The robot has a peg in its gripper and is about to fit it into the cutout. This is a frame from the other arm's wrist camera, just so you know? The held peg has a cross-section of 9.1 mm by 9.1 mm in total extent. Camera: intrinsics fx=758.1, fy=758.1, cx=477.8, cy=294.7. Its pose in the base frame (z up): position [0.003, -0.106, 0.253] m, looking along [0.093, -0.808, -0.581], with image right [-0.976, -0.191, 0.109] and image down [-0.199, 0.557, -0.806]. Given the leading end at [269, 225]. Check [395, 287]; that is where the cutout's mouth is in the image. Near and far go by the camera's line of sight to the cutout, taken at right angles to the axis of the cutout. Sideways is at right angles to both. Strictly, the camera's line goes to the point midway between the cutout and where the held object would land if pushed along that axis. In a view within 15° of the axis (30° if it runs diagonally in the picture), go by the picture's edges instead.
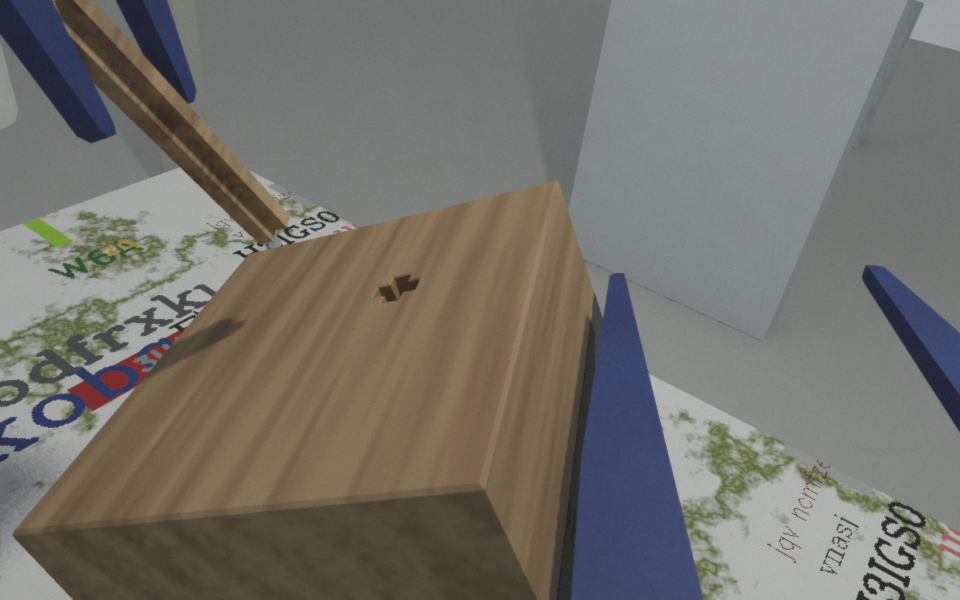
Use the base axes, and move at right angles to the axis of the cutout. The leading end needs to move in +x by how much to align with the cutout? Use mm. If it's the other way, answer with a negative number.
-20.0
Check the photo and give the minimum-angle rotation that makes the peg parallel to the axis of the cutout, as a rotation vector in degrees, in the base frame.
[23, 3, -11]
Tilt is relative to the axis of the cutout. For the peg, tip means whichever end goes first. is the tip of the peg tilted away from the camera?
yes
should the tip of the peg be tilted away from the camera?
no
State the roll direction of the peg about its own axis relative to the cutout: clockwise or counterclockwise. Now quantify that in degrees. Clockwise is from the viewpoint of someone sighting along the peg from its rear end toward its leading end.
Counterclockwise, 2°
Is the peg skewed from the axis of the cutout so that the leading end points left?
No
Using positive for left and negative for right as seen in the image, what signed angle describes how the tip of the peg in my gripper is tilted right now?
-11°
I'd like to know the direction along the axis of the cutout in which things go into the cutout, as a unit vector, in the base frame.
[-0.44, 0.00, -0.90]
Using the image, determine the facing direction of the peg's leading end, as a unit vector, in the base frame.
[-0.35, -0.43, -0.83]
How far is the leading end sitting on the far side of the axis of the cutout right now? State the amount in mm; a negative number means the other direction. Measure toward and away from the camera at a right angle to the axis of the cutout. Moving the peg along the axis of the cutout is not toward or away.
13.7
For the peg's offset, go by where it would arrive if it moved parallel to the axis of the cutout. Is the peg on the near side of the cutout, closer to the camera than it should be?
No
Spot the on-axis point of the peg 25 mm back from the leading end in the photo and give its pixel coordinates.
[195, 148]
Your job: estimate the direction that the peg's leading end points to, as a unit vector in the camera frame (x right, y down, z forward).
[0.33, 0.50, 0.80]
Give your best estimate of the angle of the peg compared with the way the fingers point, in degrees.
33°
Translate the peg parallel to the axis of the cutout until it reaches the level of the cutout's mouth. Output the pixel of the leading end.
[310, 300]
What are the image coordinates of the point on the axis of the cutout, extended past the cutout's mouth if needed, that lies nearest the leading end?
[358, 207]
